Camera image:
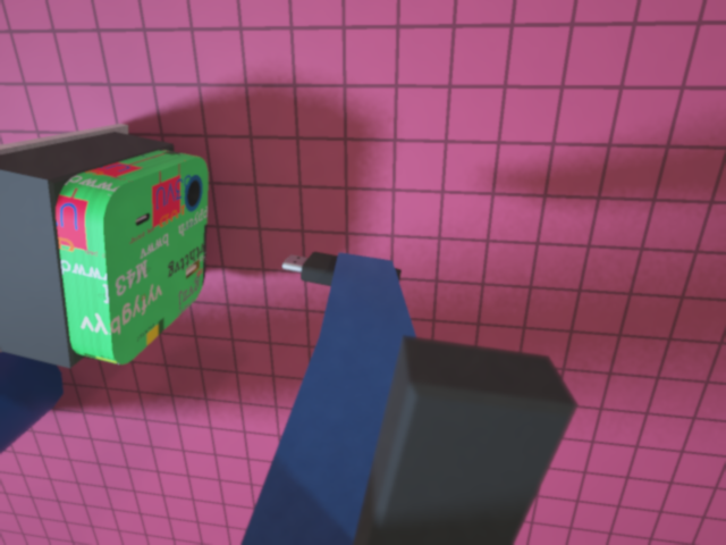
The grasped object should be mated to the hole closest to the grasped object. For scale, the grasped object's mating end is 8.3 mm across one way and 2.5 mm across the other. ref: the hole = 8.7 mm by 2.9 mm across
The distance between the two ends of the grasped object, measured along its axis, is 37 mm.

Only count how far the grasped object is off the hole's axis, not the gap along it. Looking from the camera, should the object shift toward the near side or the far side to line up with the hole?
Far side
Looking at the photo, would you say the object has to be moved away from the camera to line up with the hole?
Yes
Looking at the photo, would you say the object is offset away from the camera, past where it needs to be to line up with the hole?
No
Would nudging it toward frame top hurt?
No
